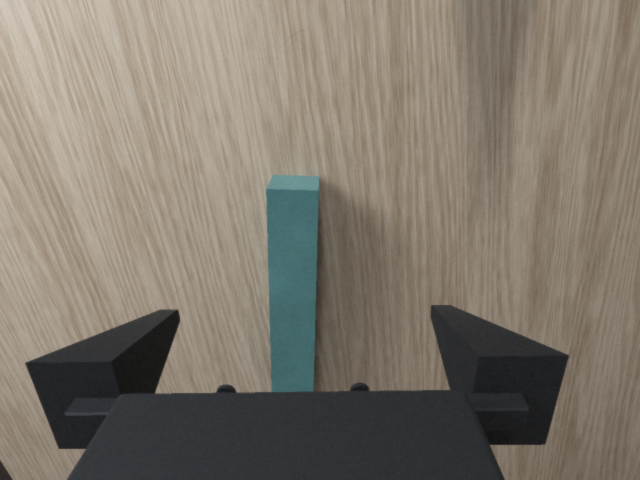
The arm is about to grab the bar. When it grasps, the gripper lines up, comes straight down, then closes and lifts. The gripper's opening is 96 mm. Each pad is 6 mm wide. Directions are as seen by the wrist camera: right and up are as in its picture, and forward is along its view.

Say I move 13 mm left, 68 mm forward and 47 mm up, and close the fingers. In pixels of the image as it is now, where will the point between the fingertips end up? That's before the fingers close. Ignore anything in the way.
(285, 205)

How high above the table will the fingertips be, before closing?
10 mm

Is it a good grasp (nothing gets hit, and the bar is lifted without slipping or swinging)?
Yes

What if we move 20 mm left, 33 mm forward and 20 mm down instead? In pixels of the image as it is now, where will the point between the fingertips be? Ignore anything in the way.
(264, 341)

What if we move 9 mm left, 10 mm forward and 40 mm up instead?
(281, 210)

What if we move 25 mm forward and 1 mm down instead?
(306, 305)

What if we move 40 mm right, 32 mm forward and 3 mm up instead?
(392, 292)

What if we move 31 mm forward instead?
(306, 300)

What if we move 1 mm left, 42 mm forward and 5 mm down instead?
(306, 307)

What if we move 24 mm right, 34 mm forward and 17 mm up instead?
(357, 263)
